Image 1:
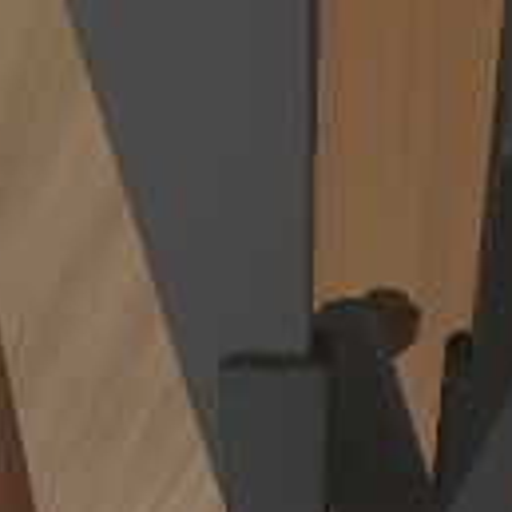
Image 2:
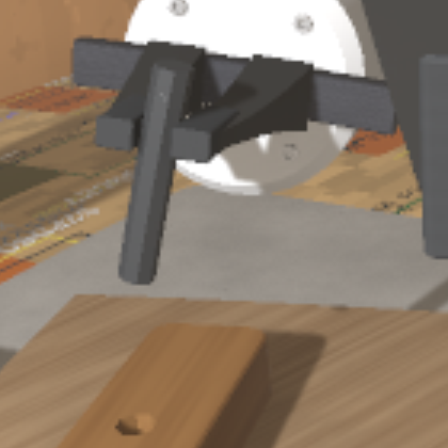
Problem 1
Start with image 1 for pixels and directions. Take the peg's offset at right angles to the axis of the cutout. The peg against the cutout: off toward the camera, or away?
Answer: toward the camera
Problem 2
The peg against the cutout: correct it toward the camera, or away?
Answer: away
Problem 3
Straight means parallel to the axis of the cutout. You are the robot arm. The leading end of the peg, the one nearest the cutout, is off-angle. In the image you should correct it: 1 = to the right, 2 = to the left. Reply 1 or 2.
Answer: 1
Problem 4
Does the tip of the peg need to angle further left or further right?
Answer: Further right
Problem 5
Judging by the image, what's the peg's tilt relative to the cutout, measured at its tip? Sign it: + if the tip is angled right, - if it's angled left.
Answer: -15°
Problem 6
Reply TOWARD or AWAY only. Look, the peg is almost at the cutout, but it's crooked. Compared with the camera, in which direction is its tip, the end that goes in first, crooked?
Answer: AWAY
